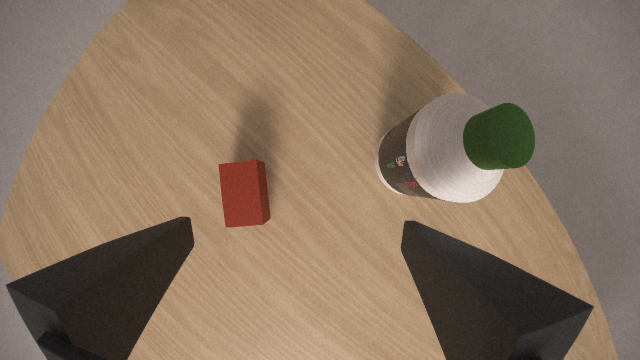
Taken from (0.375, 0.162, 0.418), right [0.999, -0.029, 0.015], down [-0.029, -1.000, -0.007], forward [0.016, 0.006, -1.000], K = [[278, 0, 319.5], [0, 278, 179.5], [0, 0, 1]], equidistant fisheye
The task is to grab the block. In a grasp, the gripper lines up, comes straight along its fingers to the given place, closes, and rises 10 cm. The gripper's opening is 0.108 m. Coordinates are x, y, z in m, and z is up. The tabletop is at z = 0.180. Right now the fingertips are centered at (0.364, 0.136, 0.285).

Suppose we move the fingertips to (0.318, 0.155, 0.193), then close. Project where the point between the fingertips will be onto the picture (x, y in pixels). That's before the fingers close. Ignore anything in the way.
(247, 191)

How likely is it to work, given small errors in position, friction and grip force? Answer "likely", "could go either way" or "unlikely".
likely

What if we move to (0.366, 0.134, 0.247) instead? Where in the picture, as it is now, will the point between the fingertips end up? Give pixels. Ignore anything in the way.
(302, 226)

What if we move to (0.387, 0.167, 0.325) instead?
(349, 165)

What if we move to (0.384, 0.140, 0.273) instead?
(333, 222)

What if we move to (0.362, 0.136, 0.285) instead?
(290, 235)

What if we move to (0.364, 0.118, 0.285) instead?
(296, 269)

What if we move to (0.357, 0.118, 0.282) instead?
(282, 268)

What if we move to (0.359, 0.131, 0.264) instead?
(288, 236)

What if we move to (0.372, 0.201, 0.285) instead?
(307, 101)
